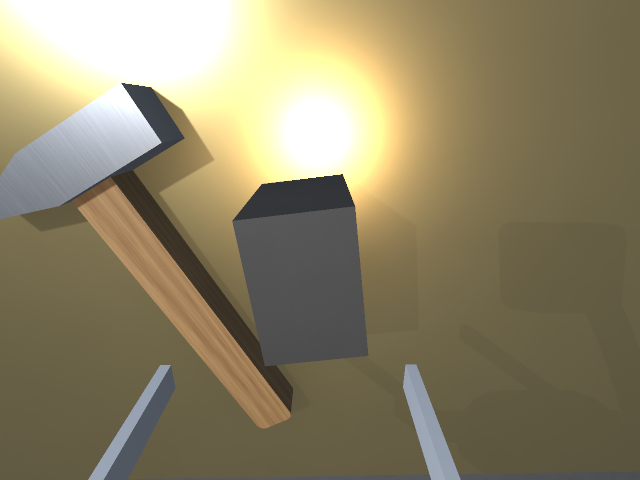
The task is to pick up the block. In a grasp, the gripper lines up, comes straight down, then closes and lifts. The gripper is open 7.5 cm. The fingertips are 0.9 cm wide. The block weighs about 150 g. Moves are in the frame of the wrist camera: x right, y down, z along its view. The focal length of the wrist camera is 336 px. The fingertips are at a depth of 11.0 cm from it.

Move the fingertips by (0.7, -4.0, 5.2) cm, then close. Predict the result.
It's held firmly, and lifts cleanly.

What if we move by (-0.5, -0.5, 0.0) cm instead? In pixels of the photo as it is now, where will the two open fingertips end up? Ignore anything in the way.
(157, 359) and (386, 358)

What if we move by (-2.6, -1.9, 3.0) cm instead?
(141, 299) and (322, 299)

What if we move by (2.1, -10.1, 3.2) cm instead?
(257, 106) and (435, 105)

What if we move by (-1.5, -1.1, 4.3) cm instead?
(182, 312) and (348, 311)

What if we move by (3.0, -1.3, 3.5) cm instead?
(279, 313) and (453, 312)

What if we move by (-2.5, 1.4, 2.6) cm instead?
(139, 383) and (324, 382)
